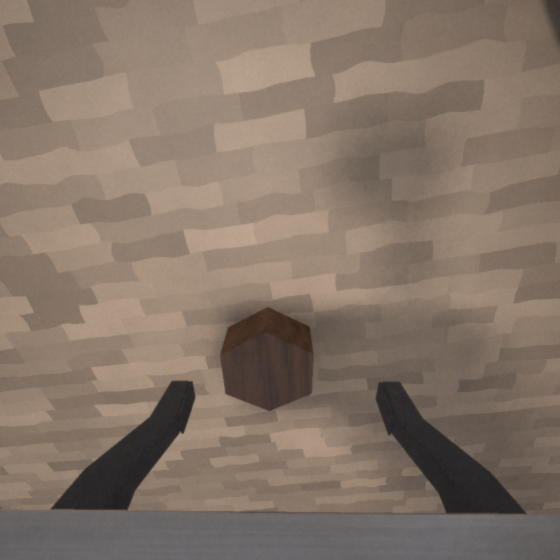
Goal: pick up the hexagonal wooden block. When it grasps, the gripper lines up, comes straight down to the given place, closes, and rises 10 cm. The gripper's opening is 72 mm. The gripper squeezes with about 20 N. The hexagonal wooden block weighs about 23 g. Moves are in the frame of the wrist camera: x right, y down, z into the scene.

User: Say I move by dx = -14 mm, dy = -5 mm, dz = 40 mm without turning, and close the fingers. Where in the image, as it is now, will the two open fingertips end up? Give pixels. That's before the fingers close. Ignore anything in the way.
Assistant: [189, 351] and [324, 352]

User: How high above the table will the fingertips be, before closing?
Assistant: 8 mm

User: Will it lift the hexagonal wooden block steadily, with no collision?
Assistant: Yes.

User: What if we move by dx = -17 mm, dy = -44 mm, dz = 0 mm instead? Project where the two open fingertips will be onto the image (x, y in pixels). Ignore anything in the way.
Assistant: [150, 277] and [332, 278]

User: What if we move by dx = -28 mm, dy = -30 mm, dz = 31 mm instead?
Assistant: [155, 306] and [299, 307]
